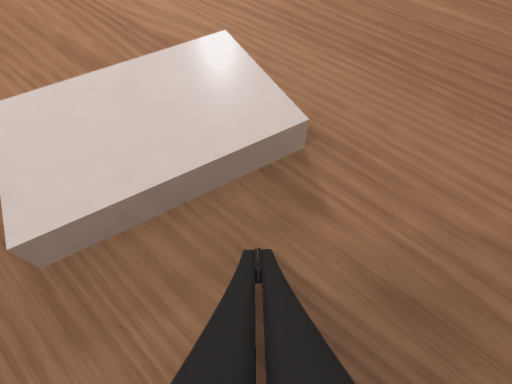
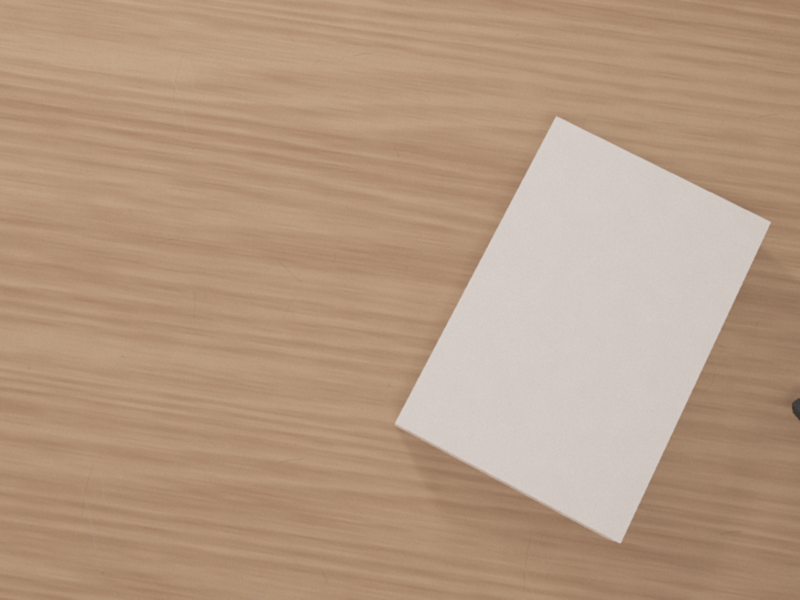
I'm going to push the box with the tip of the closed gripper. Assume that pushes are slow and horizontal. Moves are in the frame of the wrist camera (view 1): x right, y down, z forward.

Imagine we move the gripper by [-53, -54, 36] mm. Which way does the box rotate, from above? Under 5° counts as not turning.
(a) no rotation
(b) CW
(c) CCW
a

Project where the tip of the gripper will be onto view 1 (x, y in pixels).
[173, 158]
